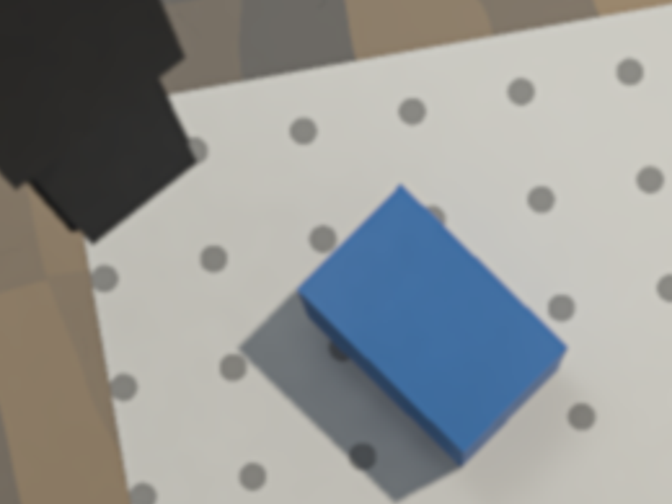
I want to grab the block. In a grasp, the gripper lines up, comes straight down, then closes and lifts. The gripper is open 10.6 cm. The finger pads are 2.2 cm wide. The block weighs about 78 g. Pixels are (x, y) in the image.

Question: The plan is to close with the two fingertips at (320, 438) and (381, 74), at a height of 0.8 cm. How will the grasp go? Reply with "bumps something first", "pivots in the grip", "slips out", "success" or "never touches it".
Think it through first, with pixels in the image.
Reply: Way in: clear.
The fingers overlap it by 2.7 cm from their tips.
They meet a corner or a slope.
That's too steep for friction to hold.
Answer: slips out
